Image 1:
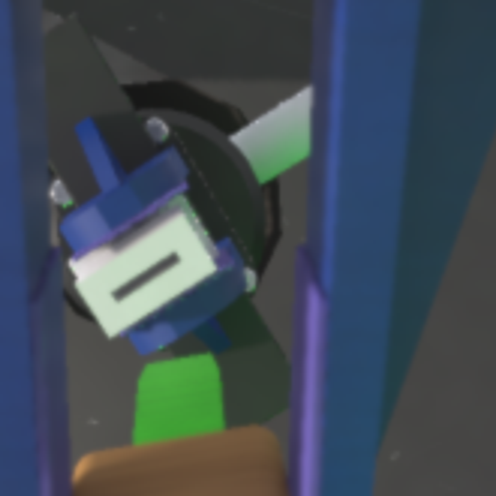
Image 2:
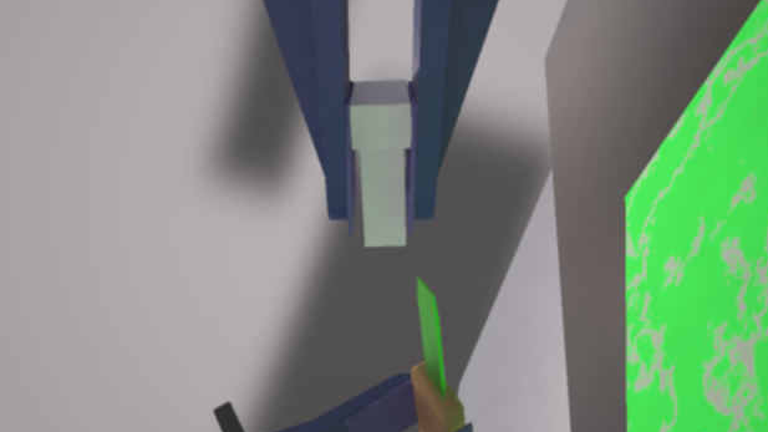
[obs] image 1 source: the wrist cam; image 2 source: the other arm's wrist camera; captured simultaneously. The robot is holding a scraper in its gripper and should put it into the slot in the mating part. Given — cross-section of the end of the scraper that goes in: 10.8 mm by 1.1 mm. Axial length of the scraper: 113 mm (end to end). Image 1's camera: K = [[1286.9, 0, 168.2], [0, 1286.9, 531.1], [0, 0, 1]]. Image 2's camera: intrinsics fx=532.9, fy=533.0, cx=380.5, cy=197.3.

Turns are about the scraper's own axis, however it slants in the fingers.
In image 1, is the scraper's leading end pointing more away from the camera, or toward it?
away
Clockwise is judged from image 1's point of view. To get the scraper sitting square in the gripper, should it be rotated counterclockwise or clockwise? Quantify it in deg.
10° clockwise
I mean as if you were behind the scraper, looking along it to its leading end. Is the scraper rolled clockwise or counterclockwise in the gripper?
counterclockwise
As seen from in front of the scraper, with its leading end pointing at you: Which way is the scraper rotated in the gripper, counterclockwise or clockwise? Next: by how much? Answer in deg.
10° clockwise
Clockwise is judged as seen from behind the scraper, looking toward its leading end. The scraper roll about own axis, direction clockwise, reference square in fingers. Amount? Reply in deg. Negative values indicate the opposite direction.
-10
